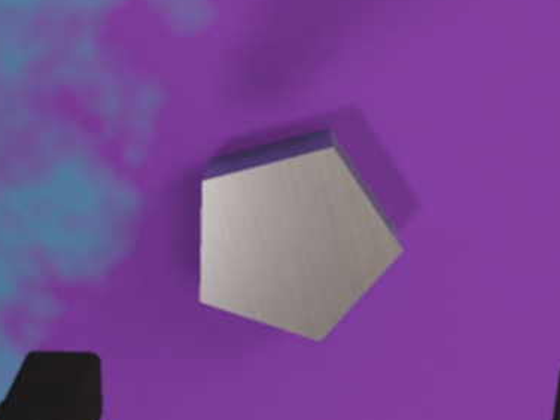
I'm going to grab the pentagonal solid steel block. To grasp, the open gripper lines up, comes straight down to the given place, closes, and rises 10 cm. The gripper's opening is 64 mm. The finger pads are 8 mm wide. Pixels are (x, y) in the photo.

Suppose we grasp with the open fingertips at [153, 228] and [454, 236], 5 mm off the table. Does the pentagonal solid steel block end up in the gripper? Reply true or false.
true
